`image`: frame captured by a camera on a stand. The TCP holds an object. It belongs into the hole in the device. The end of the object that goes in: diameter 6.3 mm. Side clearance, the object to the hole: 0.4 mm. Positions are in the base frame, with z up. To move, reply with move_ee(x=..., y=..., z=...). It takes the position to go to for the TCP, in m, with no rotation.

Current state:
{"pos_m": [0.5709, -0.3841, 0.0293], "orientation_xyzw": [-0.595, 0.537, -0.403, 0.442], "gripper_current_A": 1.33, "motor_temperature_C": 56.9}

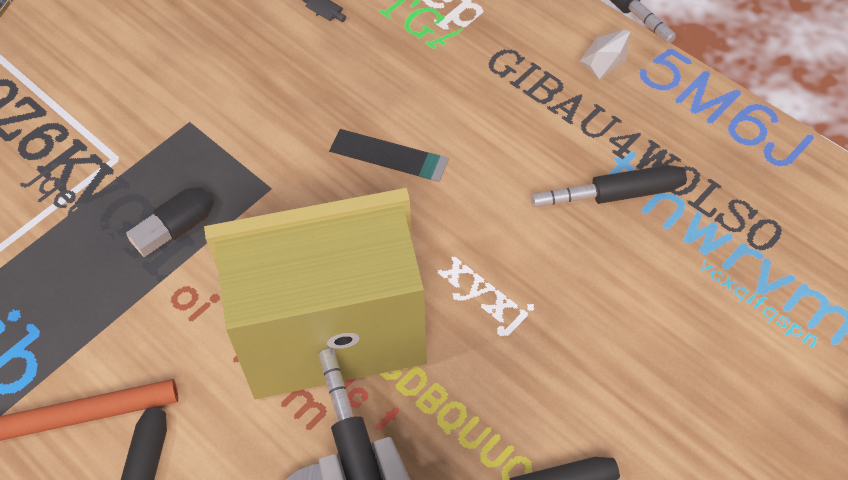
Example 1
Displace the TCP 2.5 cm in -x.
move_ee(x=0.5459, y=-0.3841, z=0.0293)
